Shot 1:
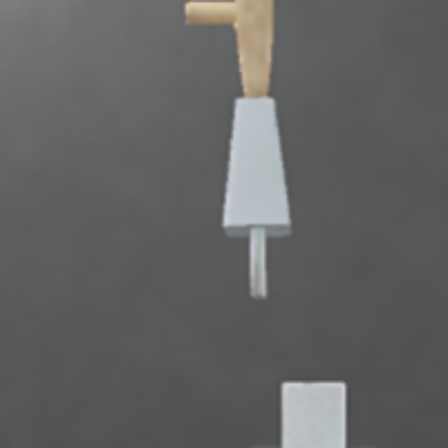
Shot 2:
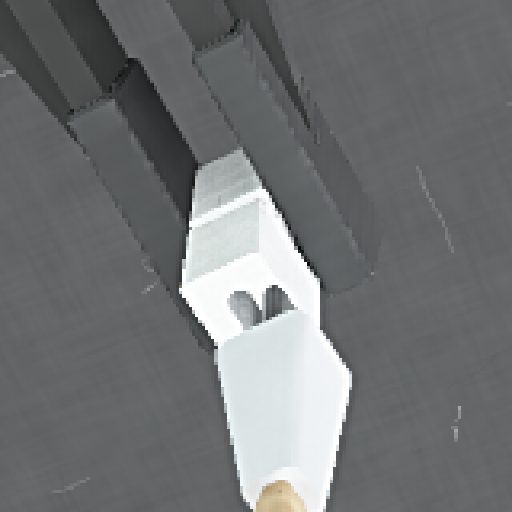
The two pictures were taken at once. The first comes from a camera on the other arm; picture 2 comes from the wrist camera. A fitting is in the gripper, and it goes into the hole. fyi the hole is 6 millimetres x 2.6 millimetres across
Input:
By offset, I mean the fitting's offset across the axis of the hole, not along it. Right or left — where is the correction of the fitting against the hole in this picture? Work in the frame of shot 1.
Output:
Right

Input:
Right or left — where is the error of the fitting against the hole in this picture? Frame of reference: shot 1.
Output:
Left

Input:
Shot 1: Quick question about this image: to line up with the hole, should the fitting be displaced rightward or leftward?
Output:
It should be displaced rightward.

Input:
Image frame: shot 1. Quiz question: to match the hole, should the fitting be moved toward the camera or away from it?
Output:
Away from it
